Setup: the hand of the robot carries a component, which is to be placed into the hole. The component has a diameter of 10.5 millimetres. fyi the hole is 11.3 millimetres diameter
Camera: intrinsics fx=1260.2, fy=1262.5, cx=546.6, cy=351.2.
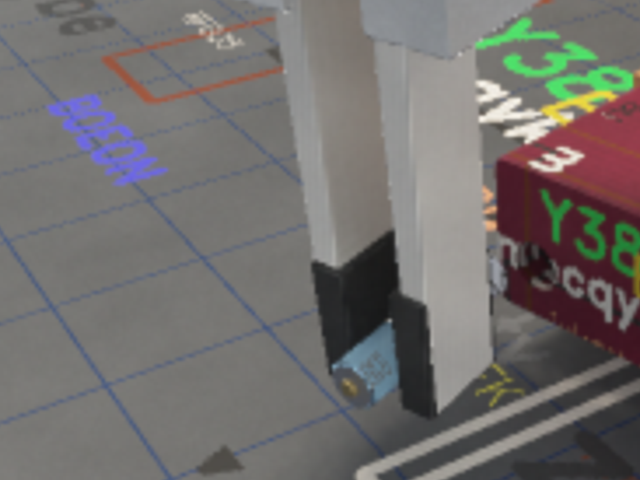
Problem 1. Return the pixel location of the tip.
(487, 271)
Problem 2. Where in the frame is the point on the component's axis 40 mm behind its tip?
(365, 375)
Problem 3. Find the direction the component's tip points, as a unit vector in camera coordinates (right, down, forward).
[0.55, -0.53, 0.65]
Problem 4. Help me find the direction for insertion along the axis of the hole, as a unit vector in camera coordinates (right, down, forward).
[0.67, -0.44, 0.60]
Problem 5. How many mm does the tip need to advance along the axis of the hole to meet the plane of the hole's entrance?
9 mm
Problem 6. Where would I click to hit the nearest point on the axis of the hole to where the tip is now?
(507, 283)
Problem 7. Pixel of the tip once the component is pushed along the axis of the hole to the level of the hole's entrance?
(515, 254)
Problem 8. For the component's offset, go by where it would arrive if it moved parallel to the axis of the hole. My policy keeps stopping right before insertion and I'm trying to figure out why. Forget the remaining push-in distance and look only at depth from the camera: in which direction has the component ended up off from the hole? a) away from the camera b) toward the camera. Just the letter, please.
a
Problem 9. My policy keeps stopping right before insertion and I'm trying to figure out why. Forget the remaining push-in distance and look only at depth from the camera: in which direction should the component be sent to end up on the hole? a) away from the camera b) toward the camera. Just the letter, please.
b
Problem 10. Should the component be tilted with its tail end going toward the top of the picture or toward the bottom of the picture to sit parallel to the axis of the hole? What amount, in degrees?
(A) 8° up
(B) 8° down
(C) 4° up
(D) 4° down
A
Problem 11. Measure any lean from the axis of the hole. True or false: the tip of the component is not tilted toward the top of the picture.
False
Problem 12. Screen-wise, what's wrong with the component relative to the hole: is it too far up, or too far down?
It's too far up on the screen.
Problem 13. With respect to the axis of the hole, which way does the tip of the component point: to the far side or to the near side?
Far side
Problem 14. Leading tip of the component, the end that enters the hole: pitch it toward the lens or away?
Toward the lens
